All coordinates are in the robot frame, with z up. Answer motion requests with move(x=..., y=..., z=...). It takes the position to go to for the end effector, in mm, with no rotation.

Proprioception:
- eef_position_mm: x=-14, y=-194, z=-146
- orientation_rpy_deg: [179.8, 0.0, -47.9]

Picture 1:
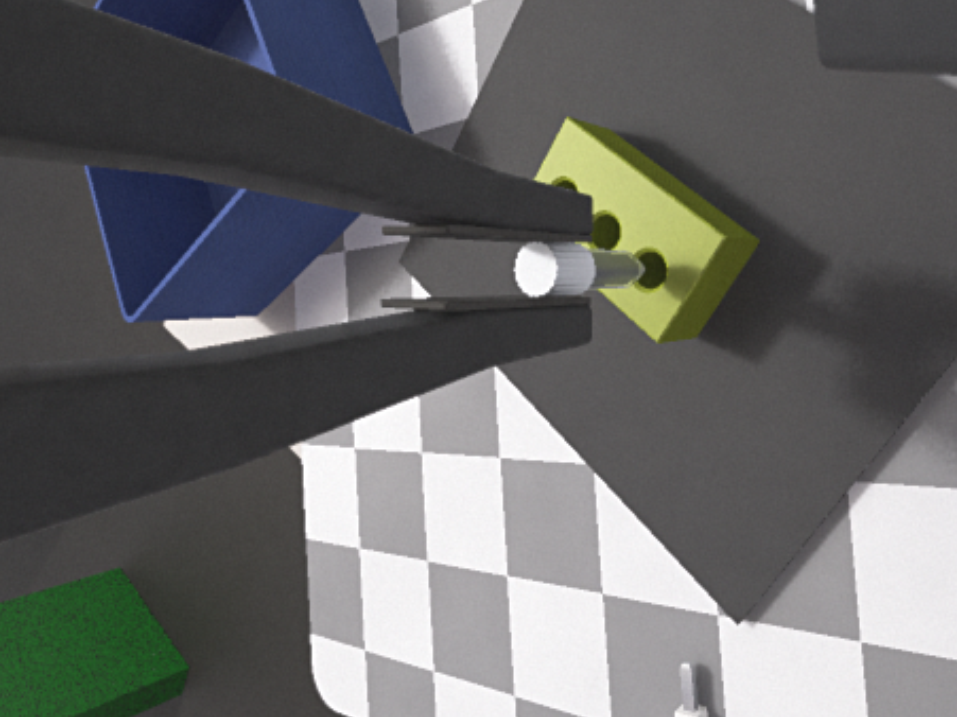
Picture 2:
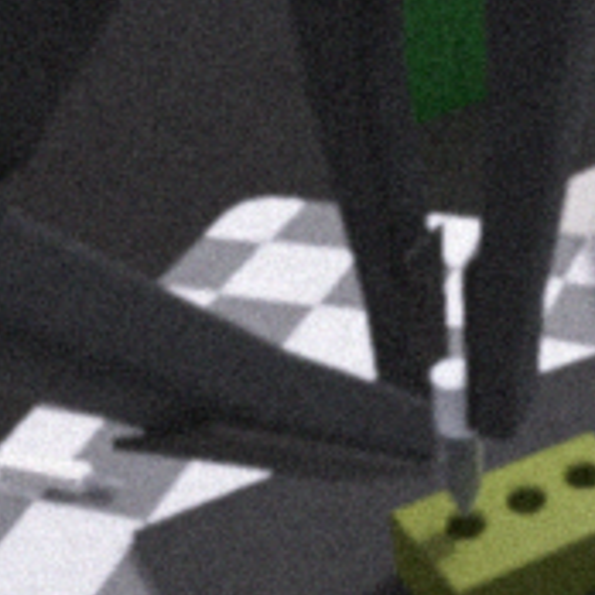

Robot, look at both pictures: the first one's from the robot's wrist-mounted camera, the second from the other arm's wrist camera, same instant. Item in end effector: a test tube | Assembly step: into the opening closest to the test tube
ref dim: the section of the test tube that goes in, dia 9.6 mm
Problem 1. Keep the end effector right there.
move(x=-14, y=-194, z=-146)
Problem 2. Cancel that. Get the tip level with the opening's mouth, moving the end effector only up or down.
move(x=-14, y=-194, z=-149)
